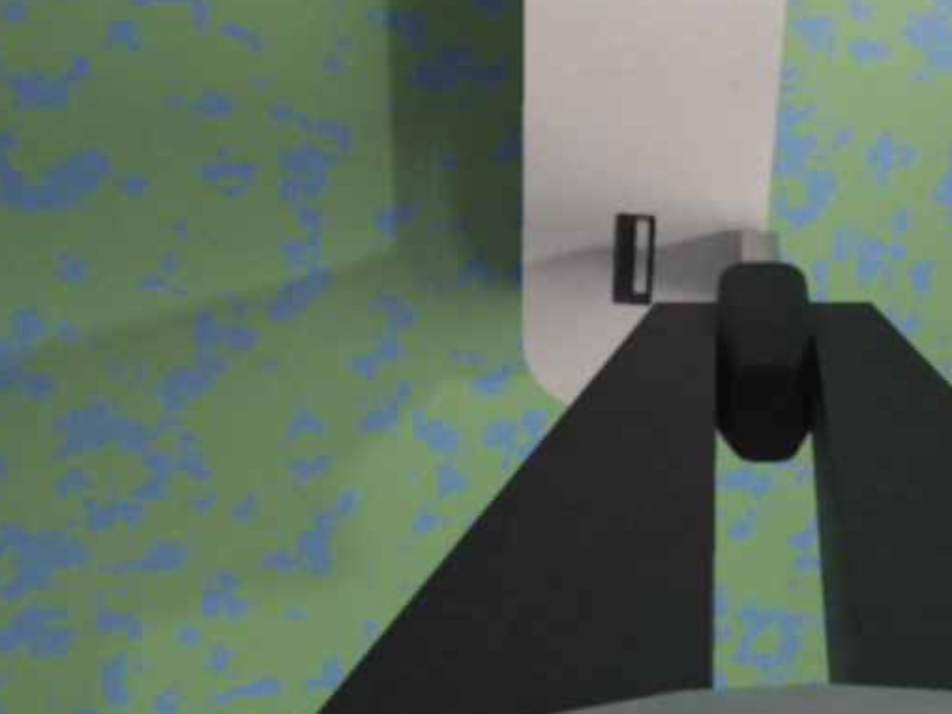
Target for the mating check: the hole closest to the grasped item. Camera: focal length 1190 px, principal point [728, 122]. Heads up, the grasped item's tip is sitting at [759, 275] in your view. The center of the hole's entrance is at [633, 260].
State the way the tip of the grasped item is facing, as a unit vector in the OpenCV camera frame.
[0.00, -0.34, 0.94]
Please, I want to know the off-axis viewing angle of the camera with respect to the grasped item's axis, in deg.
27°
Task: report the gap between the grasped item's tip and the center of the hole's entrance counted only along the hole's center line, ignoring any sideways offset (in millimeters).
1.6 mm
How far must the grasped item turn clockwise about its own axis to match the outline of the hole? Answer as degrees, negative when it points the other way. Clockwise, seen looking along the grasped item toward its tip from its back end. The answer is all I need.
+4
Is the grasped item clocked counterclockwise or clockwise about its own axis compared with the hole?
counterclockwise
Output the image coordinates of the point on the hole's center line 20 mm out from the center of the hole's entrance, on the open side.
[620, 348]
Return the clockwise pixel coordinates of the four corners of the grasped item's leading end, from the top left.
[740, 230], [778, 230], [777, 319], [740, 319]
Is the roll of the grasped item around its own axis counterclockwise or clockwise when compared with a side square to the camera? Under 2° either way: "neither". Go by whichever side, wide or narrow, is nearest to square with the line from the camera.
clockwise
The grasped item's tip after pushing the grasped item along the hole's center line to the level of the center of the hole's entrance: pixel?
[758, 269]
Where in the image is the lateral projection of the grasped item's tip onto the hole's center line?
[632, 266]
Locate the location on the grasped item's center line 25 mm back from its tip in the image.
[765, 389]
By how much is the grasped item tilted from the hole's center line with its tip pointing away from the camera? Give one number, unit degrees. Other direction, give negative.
+1
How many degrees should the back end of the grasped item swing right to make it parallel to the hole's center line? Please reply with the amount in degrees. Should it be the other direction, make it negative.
0
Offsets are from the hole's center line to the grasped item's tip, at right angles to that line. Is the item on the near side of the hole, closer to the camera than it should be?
No
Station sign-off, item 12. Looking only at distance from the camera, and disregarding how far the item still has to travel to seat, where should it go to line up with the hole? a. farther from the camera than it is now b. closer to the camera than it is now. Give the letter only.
b
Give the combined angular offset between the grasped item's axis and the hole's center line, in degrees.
1°
